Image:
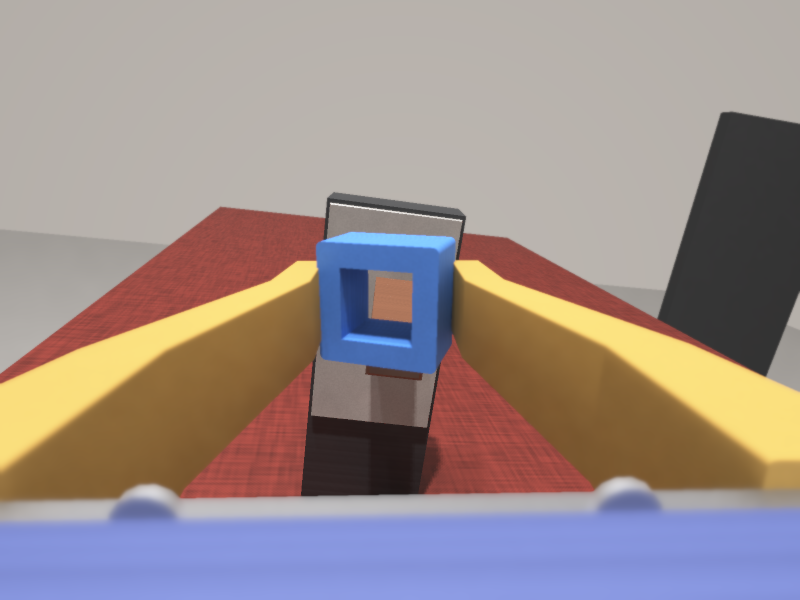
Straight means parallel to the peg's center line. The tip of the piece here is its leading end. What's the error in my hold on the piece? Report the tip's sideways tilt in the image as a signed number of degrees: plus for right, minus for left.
19°
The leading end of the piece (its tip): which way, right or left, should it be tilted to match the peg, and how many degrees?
Left, 19°
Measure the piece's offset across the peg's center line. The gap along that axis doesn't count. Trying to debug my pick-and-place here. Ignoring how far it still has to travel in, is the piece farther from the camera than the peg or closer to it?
Closer
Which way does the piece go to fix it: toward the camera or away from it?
Away from the camera, 23.9 mm.
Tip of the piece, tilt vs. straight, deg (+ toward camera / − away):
-3°
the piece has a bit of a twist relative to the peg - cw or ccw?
ccw
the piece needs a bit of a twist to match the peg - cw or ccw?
cw
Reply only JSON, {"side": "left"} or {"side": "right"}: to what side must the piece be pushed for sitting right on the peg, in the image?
{"side": "left"}
